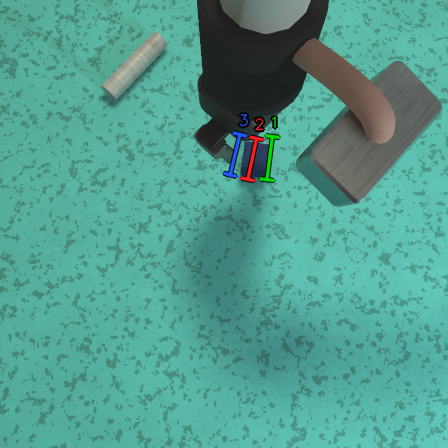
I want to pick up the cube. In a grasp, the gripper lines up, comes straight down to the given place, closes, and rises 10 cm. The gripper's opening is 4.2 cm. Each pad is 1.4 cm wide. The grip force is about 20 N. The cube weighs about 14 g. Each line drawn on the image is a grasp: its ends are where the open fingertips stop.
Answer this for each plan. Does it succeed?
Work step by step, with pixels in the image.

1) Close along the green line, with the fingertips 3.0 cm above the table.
Open fingertips: (266, 179) and (272, 136)
Way in: clear.
Between the pads: nothing. They close 0.5 cm short of it.
Answer: No
